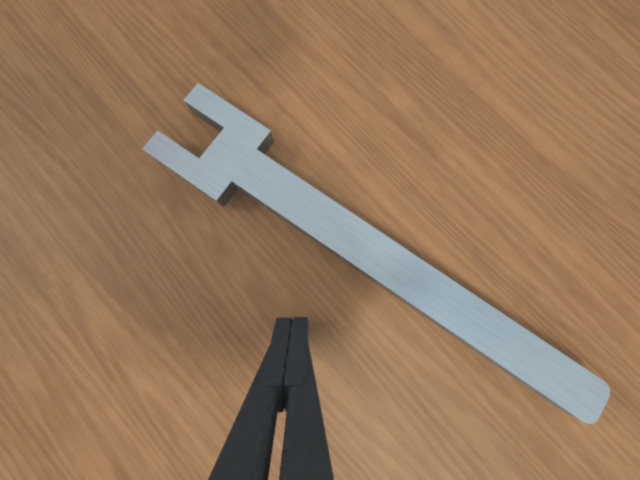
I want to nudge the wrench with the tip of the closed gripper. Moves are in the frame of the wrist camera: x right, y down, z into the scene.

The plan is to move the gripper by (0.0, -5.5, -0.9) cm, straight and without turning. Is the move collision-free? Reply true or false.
true

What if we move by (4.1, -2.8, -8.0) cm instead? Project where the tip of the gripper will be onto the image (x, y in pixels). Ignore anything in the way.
(560, 295)
